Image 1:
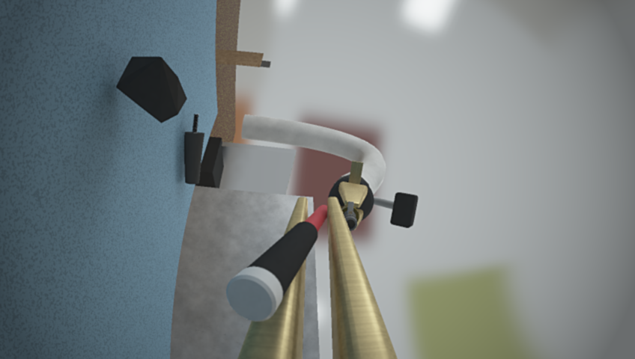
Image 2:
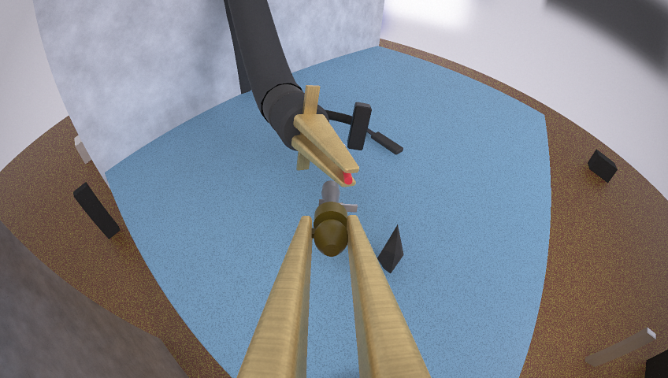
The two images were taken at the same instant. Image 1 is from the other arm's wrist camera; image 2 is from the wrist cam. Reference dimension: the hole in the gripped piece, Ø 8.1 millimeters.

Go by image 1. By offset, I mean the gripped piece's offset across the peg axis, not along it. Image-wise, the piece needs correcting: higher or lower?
Higher
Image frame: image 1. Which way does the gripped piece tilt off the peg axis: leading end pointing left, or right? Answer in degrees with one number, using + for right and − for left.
3
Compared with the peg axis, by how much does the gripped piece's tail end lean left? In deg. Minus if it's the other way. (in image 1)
3
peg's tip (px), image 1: (323, 211)
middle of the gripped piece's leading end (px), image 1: (350, 224)
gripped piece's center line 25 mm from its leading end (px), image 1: (349, 218)
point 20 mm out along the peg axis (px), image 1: (327, 206)
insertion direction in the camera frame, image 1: [-0.15, 0.03, -0.99]
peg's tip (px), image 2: (348, 180)
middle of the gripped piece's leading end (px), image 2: (330, 187)
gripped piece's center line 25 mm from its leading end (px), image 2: (330, 207)
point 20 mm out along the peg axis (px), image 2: (350, 190)
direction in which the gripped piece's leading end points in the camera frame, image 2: [-0.02, -0.47, 0.88]
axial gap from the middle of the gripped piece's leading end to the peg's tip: 52 mm
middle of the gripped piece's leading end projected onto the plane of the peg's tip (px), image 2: (329, 162)
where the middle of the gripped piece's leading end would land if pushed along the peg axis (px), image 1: (348, 242)
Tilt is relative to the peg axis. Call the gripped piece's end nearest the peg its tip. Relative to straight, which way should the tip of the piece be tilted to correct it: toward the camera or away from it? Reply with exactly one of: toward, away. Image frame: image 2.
away
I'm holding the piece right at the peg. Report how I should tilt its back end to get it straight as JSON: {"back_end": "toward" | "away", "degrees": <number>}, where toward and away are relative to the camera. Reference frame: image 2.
{"back_end": "toward", "degrees": 3}
